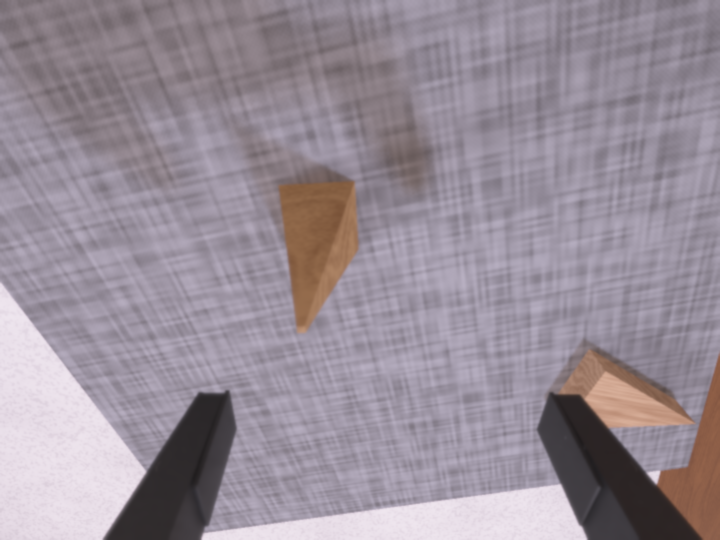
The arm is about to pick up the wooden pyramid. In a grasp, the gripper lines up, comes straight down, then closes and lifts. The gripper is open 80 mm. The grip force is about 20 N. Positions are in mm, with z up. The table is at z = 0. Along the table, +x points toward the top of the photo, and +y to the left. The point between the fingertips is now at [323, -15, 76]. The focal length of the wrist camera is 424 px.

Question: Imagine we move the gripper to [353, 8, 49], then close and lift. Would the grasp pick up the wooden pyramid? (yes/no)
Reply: yes
